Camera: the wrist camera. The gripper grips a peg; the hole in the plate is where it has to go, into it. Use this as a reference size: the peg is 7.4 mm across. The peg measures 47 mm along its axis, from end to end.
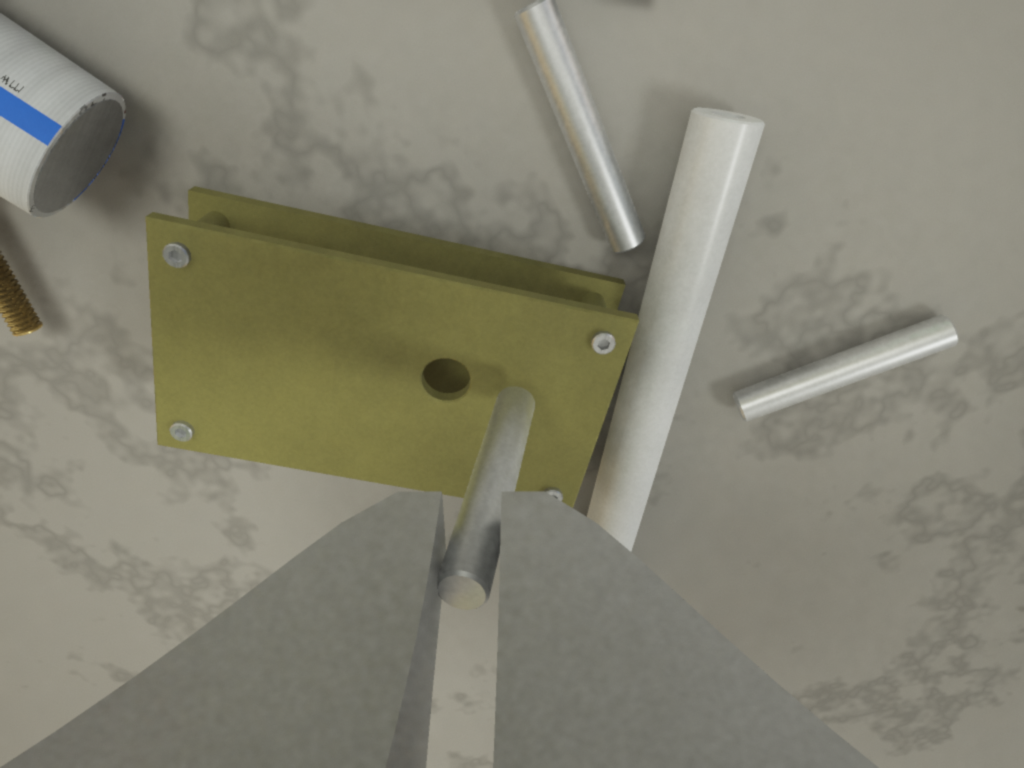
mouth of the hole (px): (445, 380)
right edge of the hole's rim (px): (470, 382)
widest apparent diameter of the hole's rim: 49 px
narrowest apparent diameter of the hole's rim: 42 px
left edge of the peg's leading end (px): (499, 398)
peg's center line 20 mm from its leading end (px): (497, 466)
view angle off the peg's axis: 34°
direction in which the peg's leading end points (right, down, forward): [0.16, -0.52, 0.84]
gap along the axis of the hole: 5.0 mm
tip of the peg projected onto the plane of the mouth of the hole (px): (516, 388)
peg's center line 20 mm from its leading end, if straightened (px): (516, 465)
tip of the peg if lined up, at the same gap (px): (443, 393)

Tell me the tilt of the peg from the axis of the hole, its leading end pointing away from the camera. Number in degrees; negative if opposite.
-2

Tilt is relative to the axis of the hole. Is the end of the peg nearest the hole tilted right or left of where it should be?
right

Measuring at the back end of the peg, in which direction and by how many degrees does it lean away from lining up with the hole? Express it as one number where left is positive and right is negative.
+9°

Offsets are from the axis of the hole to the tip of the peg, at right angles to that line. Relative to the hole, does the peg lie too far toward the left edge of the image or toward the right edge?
It lies too far toward the right edge.

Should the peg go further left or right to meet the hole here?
left

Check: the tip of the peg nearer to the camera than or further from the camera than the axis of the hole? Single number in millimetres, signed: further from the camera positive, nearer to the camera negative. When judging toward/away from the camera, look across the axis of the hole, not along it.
+0.5
